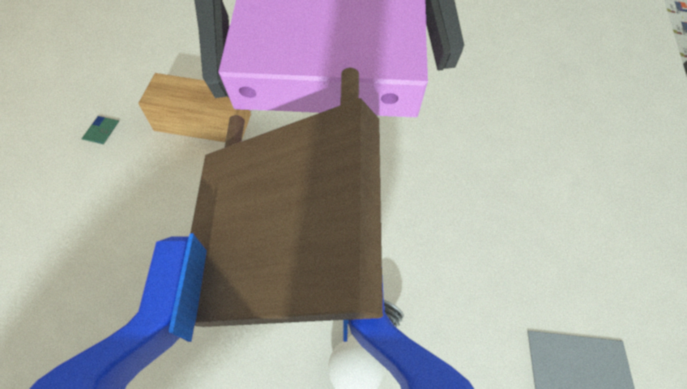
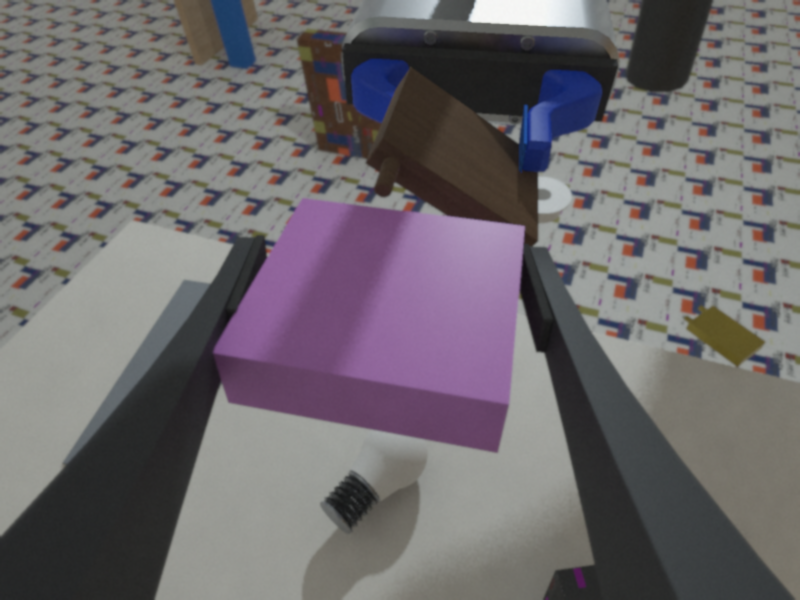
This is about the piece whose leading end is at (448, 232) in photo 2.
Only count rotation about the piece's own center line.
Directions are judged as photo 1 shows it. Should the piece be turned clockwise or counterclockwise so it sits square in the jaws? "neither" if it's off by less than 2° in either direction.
Clockwise

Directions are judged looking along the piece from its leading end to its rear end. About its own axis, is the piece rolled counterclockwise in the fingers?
No
